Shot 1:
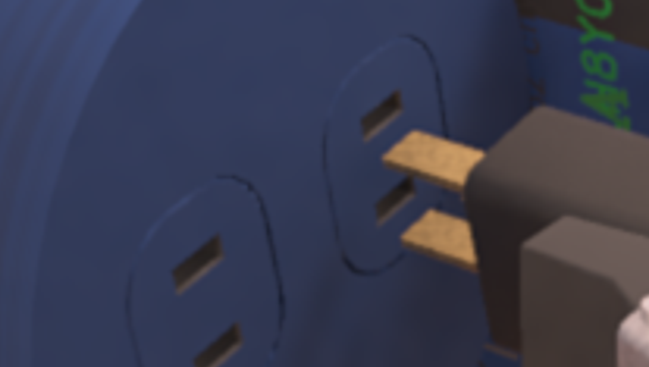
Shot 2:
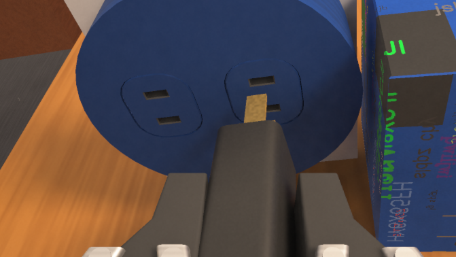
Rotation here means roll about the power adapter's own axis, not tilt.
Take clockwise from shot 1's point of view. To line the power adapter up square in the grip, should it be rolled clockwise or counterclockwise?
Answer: clockwise

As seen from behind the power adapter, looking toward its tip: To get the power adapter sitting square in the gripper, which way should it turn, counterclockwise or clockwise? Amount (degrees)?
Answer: 15 deg clockwise

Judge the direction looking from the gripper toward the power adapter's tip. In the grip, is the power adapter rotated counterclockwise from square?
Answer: yes

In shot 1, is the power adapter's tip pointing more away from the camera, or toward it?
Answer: away
